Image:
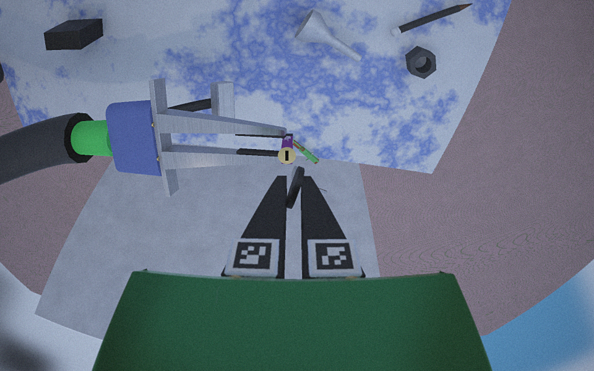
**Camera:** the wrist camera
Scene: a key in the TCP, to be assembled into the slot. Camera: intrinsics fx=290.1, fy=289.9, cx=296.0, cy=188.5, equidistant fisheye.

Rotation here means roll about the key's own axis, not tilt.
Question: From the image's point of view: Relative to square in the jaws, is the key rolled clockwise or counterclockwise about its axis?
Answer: Clockwise
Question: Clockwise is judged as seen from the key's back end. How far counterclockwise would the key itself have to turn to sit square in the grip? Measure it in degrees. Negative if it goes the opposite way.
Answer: 19
